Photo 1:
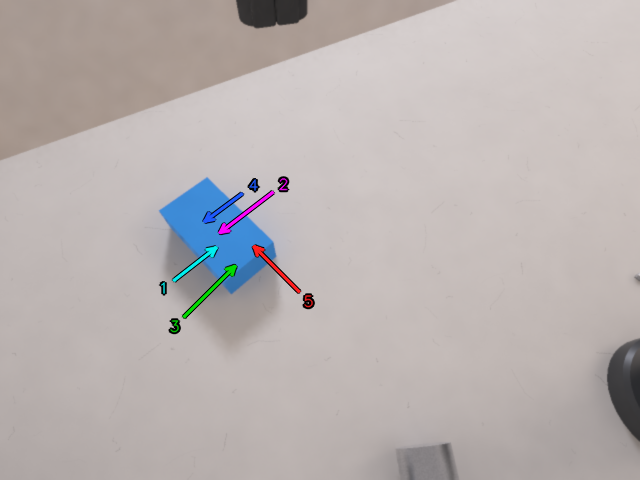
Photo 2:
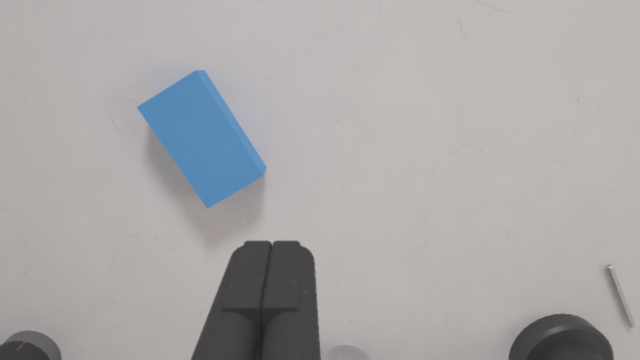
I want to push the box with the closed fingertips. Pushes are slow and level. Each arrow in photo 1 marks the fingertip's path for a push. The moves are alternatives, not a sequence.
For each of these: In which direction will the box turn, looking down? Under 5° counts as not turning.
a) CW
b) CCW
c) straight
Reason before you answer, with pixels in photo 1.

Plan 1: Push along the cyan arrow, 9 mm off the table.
Center of mass: (218, 234)
Path: (174, 280) to (215, 248)
Looking along the push, its line passes 5 mm right of the center of mass.
Pushing on the right turns it counterclockwise.
Answer: b

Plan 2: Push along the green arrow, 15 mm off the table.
Center of mass: (218, 234)
Path: (184, 316) to (234, 266)
Looking along the push, its line passes 32 mm right of the center of mass.
Pushing on the right turns it counterclockwise.
Answer: b
